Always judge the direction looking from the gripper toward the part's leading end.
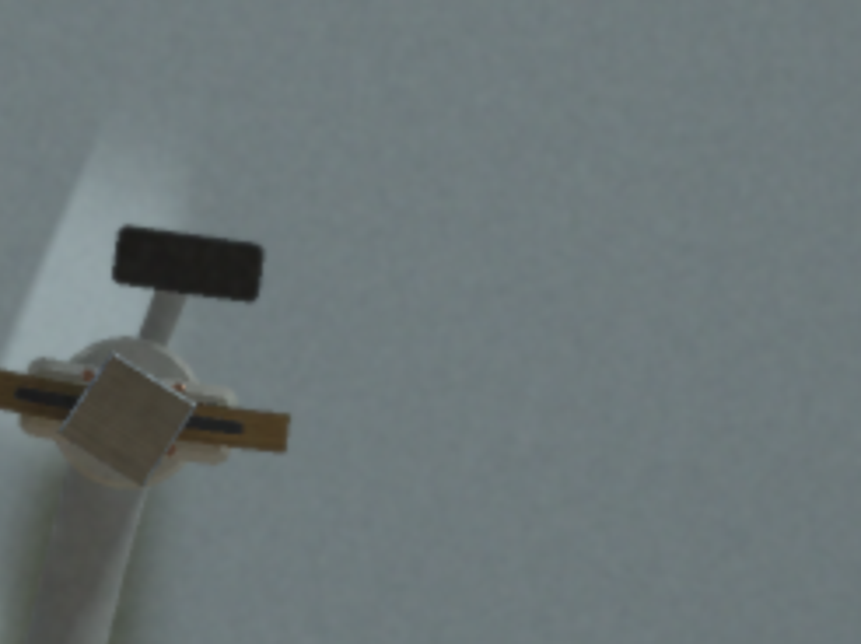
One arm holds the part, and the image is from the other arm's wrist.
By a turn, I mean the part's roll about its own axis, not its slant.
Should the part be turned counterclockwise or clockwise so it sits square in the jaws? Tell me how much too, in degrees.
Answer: clockwise, 24°
